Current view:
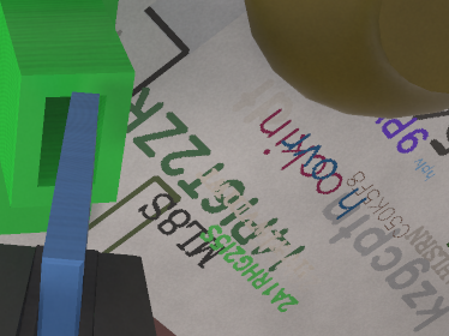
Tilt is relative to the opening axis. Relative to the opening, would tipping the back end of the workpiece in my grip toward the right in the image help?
Yes
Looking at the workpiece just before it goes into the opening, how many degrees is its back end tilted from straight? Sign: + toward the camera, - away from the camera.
+20°
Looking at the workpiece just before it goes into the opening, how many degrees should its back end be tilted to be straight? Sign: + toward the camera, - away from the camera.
-20°
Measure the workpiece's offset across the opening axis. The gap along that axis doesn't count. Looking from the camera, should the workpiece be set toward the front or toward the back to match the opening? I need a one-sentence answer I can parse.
It should be set toward the back.
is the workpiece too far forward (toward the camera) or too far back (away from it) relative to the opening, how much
too far forward, 7.5 mm
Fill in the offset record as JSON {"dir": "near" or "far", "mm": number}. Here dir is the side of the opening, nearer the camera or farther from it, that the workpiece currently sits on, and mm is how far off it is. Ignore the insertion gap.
{"dir": "near", "mm": 7.5}
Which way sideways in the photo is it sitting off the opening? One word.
right
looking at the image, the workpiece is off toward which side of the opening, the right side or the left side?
the right side
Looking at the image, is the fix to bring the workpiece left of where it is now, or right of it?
The fix is to bring it left.
